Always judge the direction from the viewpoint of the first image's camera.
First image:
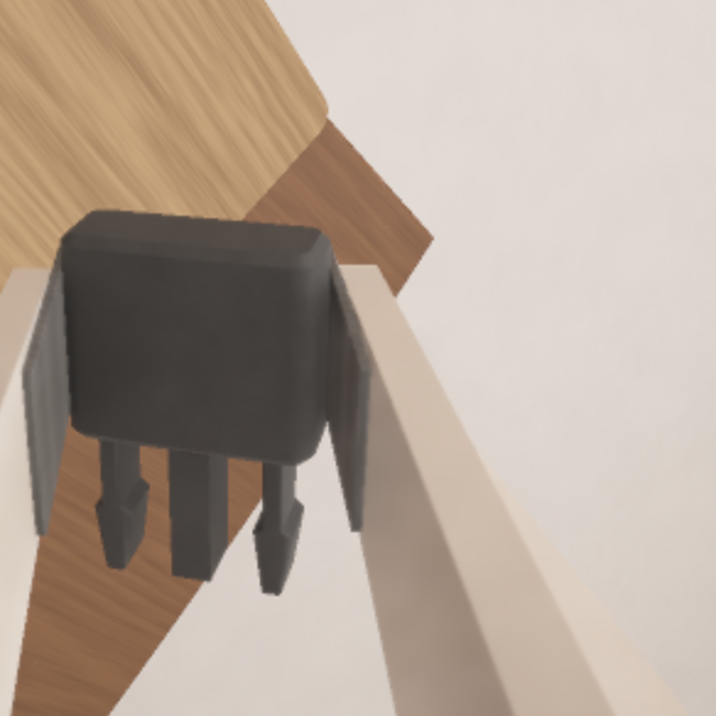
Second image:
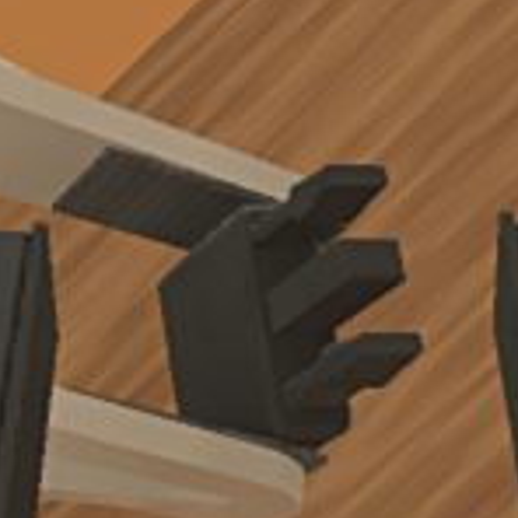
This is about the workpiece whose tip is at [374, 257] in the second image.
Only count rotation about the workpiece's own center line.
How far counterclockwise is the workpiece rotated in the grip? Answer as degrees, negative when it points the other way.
-17

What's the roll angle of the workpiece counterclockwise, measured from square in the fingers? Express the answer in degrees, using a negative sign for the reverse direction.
-17

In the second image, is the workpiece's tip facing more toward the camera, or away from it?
toward
